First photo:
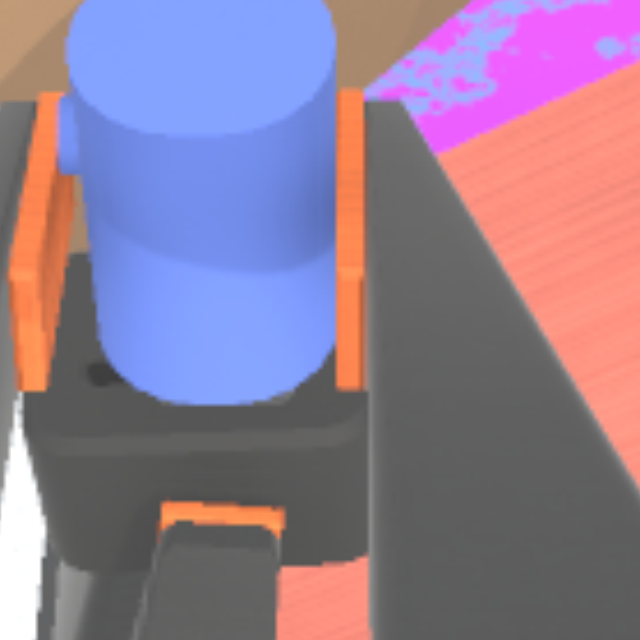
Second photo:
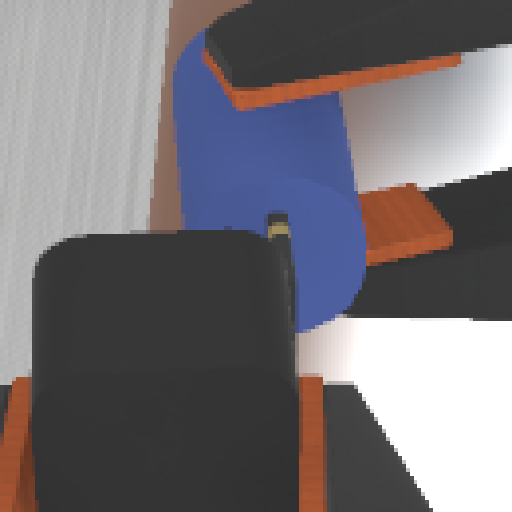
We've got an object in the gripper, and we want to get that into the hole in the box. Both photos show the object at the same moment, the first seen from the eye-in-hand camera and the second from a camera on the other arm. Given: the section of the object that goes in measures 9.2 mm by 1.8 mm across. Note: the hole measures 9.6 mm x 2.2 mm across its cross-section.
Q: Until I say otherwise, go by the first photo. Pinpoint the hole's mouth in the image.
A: (152, 367)

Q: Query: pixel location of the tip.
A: (224, 394)

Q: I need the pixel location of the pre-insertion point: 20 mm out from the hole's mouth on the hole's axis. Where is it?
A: (120, 187)

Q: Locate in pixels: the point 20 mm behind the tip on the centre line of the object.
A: (211, 203)

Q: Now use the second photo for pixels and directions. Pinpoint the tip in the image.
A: (286, 324)

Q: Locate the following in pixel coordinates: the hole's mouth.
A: (195, 323)

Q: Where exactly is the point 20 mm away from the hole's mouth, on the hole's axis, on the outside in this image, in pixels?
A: (184, 164)

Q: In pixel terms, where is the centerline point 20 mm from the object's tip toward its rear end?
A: (266, 181)

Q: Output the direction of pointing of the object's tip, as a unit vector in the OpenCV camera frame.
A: [0.09, 0.59, -0.80]

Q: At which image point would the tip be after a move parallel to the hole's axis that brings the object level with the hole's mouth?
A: (292, 378)

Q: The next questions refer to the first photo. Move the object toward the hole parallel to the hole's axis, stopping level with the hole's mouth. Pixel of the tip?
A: (232, 448)

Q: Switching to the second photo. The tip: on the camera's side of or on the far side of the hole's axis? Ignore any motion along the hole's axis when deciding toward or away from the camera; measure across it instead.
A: Far side

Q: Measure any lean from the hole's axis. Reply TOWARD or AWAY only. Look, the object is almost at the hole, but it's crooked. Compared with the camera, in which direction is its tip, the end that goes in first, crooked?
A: TOWARD

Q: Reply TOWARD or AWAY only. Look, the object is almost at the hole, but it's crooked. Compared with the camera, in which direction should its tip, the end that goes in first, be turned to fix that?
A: AWAY

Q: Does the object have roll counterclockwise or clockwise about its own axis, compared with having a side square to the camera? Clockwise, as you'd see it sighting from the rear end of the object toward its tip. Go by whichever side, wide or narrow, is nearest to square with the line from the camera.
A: Counterclockwise

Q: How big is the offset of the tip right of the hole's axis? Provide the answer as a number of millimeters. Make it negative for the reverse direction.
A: 7

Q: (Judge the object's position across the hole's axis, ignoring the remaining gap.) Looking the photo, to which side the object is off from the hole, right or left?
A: Right

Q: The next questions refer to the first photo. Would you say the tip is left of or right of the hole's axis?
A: Right

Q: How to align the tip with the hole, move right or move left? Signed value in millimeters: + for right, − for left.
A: -5
